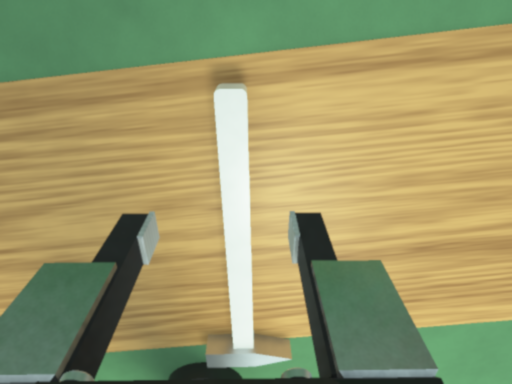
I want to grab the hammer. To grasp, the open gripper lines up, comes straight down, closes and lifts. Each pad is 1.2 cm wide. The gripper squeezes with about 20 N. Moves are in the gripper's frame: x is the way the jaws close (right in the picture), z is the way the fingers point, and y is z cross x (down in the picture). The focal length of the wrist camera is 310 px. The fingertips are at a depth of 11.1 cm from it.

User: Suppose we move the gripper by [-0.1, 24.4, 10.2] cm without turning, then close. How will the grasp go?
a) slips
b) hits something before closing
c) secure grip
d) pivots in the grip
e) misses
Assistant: b

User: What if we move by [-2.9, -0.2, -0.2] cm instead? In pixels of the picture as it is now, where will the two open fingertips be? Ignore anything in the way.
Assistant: [71, 222] and [206, 221]

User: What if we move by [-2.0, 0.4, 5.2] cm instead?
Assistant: [145, 170] and [238, 169]

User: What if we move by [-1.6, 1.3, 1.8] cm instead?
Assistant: [136, 225] and [245, 224]
